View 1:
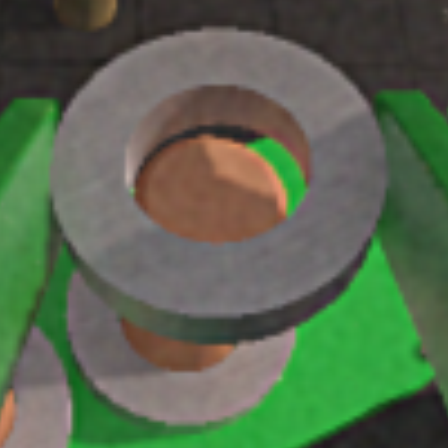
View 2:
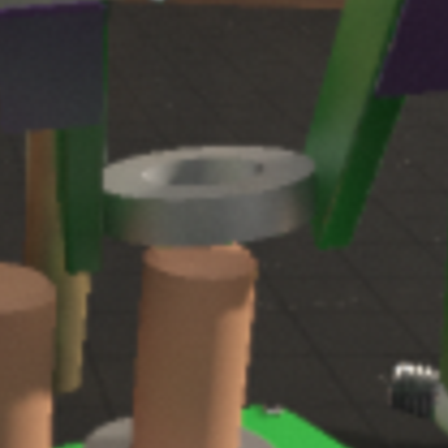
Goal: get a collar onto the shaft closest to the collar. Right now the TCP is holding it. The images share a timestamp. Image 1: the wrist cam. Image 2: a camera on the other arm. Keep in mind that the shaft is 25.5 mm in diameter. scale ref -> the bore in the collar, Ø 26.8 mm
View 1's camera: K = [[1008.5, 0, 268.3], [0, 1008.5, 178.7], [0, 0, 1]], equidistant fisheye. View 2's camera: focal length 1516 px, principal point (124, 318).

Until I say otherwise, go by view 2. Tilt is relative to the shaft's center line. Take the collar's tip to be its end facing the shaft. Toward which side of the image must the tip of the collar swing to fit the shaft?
Left

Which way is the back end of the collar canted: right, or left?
It's canted left.

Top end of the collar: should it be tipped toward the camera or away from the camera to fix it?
toward

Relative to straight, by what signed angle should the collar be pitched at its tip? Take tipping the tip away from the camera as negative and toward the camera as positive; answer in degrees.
-2°

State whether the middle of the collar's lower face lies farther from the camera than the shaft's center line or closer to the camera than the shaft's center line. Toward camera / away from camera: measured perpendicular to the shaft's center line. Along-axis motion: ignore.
Closer

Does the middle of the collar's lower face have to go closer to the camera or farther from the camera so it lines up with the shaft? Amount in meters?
Farther, 0.0042 m

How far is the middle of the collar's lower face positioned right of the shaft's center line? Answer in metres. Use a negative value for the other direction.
0.0006
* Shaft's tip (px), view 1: (212, 199)
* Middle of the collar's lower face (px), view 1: (218, 197)
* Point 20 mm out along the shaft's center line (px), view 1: (229, 137)
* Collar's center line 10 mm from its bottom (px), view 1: (218, 161)
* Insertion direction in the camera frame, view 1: [-0.17, 0.46, 0.87]
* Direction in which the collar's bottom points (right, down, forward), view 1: [-0.03, 0.52, 0.85]
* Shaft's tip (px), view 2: (201, 251)
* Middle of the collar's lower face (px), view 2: (206, 217)
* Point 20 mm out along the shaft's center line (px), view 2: (208, 165)
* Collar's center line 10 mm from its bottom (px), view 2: (203, 172)
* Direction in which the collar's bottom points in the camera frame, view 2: [0.08, 0.95, 0.32]
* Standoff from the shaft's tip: 0.0094 m
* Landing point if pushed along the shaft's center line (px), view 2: (203, 257)
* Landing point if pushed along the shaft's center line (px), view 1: (211, 223)

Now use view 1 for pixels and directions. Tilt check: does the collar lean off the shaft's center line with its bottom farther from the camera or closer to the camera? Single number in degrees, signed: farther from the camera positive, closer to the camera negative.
-2
